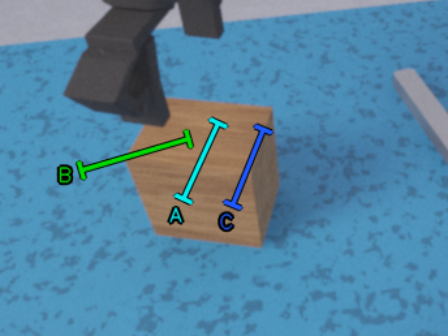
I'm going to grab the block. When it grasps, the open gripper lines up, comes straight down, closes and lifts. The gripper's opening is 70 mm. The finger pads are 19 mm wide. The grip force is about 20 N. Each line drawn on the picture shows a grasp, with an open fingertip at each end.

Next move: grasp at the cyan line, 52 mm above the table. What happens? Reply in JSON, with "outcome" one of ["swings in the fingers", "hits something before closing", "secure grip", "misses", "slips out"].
{"outcome": "secure grip"}
